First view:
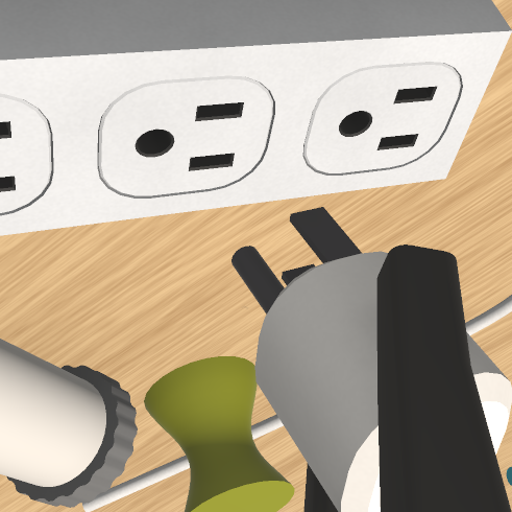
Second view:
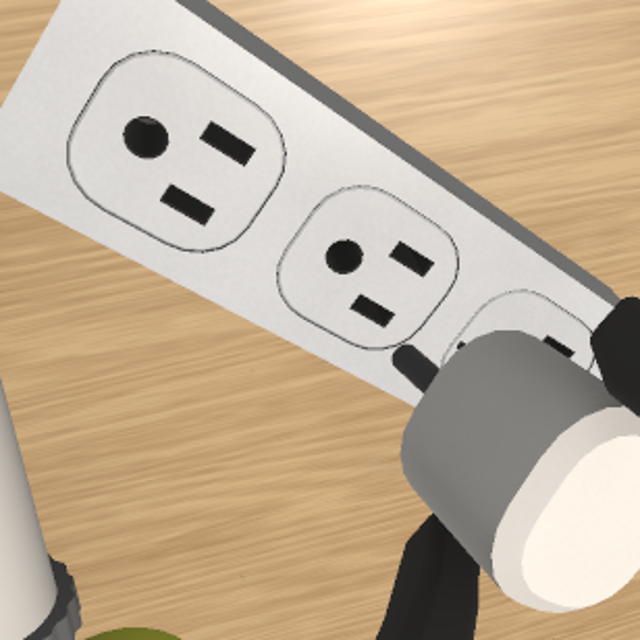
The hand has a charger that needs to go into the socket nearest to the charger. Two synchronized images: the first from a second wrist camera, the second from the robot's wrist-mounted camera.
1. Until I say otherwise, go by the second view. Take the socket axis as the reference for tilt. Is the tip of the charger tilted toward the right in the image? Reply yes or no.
no
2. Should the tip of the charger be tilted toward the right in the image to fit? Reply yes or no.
yes
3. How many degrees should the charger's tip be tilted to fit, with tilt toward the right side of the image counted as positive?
14.3°
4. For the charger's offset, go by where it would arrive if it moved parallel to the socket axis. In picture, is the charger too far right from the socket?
Yes
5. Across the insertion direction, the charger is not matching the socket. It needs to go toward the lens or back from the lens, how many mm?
Toward the lens, 8.9 mm.
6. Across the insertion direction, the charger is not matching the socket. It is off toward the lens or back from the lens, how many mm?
Back from the lens, 8.9 mm.
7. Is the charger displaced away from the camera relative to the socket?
Yes
